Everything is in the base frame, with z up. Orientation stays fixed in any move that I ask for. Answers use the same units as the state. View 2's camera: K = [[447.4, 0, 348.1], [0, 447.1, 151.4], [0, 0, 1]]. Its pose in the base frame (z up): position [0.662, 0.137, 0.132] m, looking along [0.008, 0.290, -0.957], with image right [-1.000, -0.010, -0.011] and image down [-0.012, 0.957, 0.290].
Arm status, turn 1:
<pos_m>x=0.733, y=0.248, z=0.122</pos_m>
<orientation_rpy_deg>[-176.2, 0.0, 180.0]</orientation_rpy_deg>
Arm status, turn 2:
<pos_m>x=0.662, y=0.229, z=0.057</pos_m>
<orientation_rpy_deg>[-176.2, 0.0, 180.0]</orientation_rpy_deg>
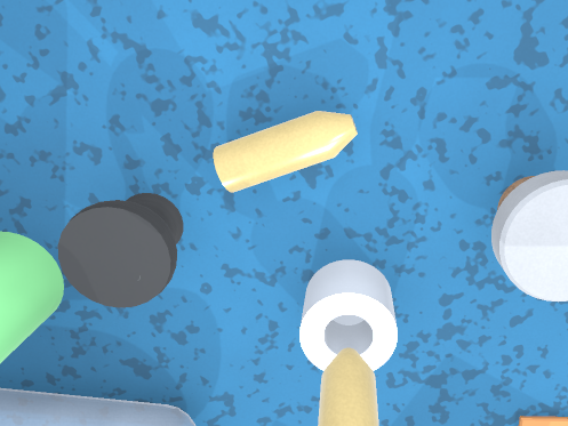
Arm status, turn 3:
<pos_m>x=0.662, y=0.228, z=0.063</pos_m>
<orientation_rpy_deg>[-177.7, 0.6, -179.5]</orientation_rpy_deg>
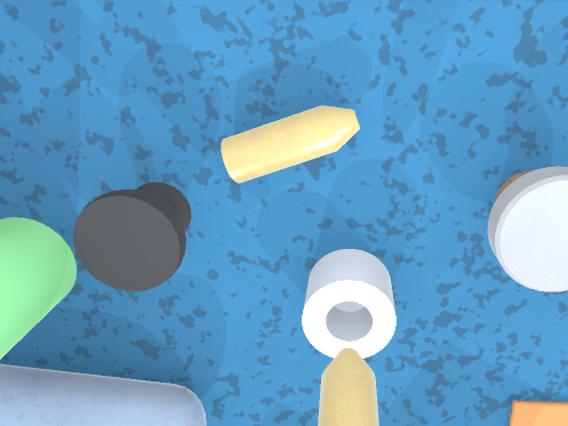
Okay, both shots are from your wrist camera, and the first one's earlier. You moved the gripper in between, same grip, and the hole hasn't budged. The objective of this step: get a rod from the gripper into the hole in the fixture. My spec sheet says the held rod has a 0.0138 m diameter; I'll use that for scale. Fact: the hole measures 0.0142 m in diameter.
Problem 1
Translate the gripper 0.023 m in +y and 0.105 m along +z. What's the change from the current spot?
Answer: x=0.000, y=0.023, z=0.105
